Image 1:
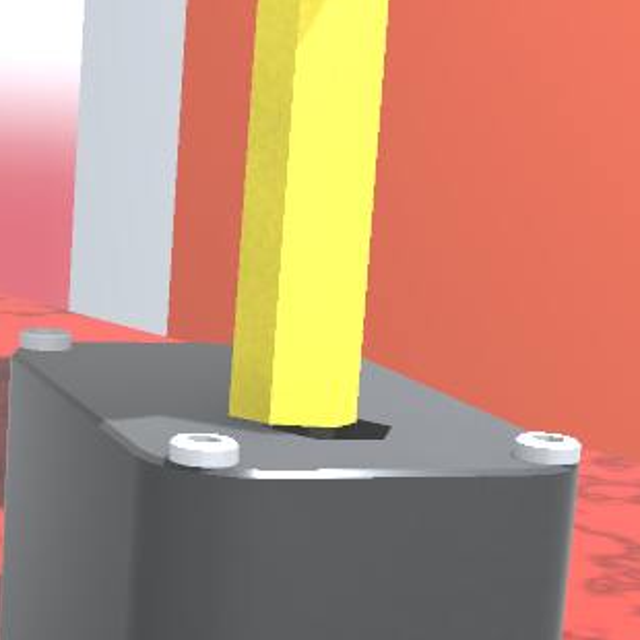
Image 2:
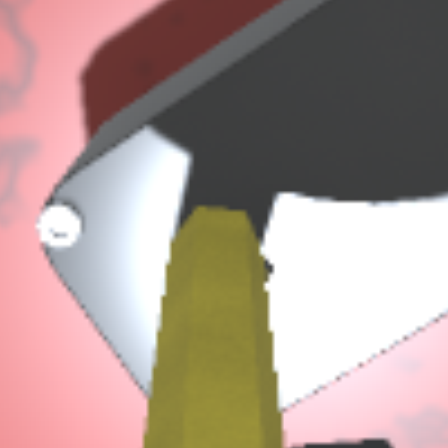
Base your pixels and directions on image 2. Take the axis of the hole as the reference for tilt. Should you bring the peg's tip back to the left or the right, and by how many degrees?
The right, 4°

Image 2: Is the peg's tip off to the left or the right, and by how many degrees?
The left, 4°

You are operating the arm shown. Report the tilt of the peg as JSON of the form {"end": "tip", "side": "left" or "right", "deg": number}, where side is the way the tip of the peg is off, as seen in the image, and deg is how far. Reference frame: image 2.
{"end": "tip", "side": "left", "deg": 4}

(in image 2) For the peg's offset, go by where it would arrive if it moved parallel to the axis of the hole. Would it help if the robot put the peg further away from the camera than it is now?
Yes

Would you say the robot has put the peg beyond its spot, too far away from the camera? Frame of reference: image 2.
No

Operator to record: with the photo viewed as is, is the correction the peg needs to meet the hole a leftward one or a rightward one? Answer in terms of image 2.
Rightward

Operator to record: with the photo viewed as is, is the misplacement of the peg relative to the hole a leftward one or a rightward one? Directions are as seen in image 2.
Leftward

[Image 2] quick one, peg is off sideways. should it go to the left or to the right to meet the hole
to the right

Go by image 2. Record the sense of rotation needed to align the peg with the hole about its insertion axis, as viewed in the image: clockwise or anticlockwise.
anticlockwise

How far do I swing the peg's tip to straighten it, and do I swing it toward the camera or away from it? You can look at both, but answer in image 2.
2°, toward the camera

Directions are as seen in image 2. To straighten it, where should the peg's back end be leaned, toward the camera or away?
It should be leaned away from the camera.
